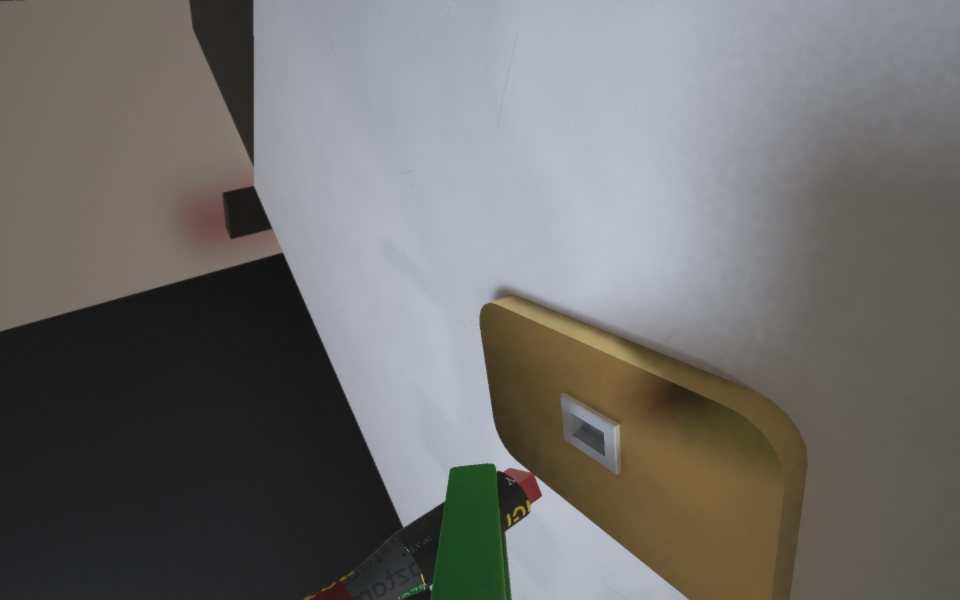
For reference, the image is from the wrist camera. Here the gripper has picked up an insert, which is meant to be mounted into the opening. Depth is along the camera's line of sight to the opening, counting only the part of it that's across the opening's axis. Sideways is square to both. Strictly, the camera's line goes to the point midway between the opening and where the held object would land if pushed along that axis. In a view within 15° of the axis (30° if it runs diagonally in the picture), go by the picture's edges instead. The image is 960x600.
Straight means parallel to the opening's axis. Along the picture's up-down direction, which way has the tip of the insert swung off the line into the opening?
Upward
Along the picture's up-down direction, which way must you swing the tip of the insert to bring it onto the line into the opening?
Downward
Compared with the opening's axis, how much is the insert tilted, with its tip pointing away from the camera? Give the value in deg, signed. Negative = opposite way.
+0.8
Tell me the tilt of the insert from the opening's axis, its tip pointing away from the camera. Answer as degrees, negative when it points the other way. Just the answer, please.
+0.8
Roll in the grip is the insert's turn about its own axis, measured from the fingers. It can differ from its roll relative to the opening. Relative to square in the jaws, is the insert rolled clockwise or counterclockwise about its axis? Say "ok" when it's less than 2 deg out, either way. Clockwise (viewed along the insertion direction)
Counterclockwise
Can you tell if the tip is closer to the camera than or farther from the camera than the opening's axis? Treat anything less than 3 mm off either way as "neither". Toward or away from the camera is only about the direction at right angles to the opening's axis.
Farther
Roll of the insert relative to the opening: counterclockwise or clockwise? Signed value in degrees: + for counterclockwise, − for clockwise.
+24.3
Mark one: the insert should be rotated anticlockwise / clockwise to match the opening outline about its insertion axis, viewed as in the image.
clockwise
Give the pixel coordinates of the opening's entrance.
(586, 433)
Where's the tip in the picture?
(526, 480)
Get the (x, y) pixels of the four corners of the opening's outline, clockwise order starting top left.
(569, 412), (603, 432), (605, 456), (571, 434)
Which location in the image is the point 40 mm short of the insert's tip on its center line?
(392, 572)
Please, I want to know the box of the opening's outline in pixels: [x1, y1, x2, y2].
[569, 412, 605, 456]
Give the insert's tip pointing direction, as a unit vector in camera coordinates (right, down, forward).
[0.80, -0.34, 0.50]
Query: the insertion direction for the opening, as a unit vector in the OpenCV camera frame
[0.82, -0.32, 0.48]
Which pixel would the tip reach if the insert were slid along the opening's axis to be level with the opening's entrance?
(583, 444)
